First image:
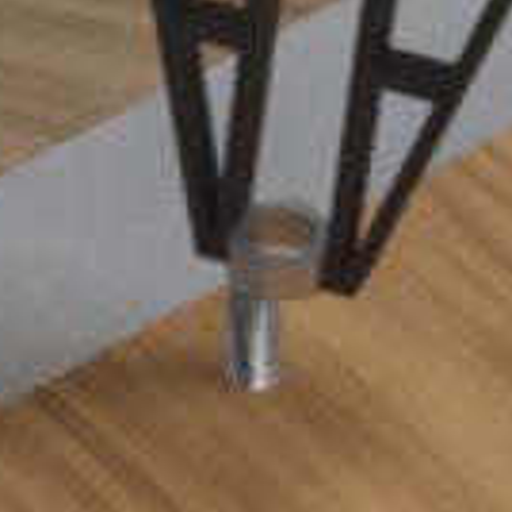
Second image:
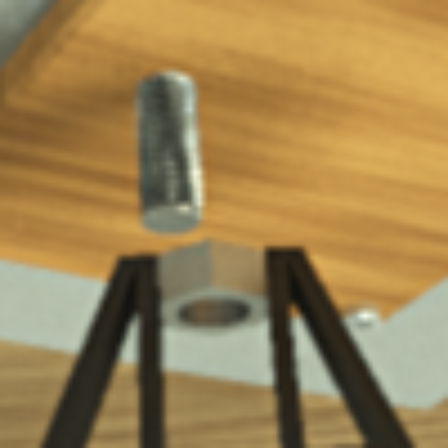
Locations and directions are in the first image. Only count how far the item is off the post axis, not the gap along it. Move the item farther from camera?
Yes

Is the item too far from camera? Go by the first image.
No

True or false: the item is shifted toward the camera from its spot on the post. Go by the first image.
True

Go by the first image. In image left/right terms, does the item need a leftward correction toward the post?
Yes

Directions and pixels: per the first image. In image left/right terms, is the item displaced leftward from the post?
No

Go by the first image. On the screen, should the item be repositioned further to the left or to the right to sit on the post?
It should be repositioned further to the left.
